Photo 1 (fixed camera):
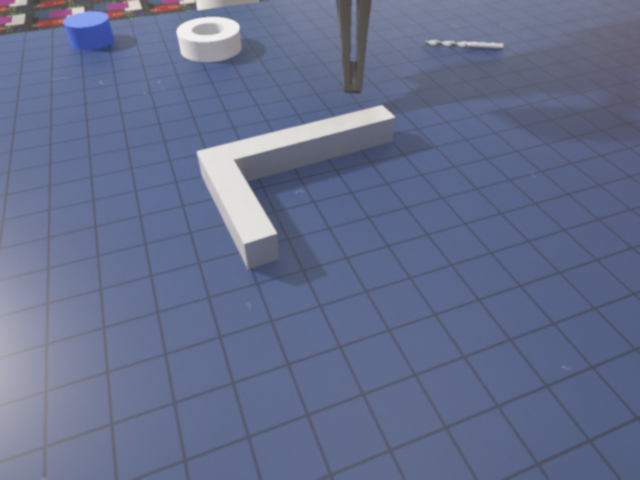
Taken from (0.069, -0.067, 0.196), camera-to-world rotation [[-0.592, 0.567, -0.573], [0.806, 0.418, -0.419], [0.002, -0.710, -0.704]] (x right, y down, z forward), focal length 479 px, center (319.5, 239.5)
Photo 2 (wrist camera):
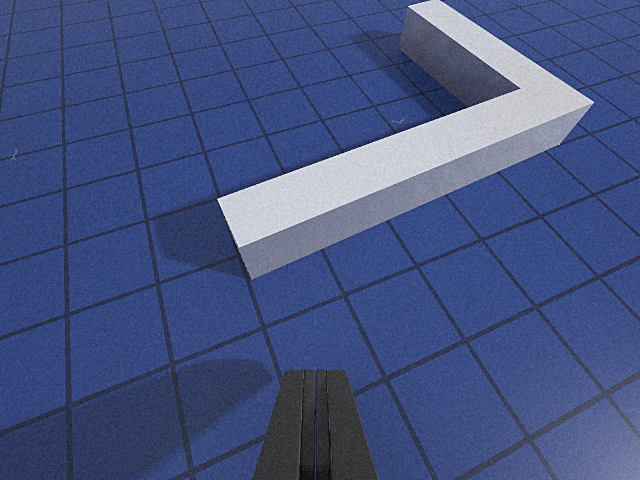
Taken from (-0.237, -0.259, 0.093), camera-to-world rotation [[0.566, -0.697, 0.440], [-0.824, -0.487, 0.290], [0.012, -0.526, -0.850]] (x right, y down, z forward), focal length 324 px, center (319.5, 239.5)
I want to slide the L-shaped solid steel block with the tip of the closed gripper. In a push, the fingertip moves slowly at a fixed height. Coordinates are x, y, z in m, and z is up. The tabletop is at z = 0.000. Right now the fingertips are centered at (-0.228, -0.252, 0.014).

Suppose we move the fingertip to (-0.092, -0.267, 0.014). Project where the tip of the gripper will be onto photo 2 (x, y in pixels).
(540, 100)

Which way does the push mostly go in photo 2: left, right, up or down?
up

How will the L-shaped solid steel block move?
It slides, and turns counterclockwise by about 10° (seen from above).
